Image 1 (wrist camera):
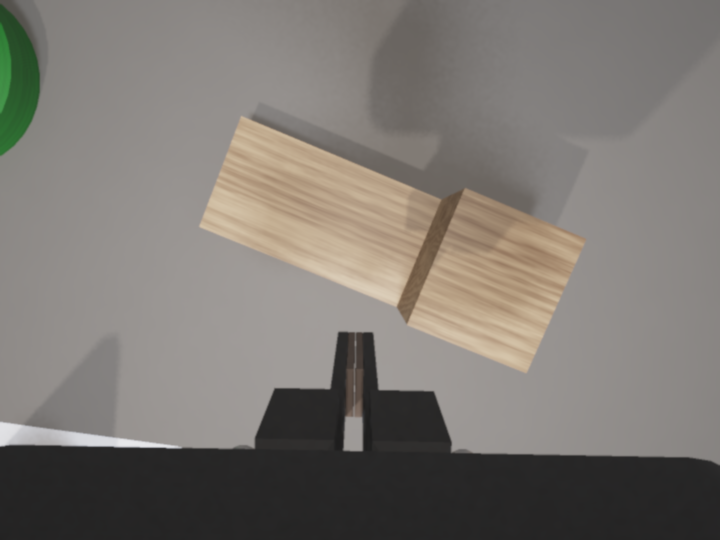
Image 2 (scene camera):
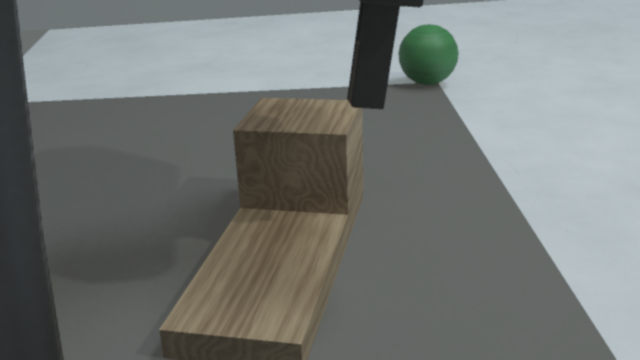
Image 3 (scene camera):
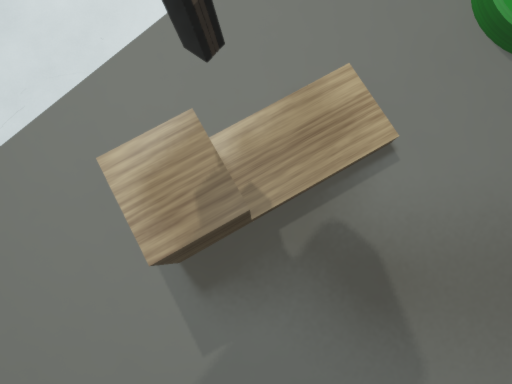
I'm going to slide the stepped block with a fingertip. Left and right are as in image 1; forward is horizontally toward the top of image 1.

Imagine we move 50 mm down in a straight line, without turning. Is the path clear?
Yes.
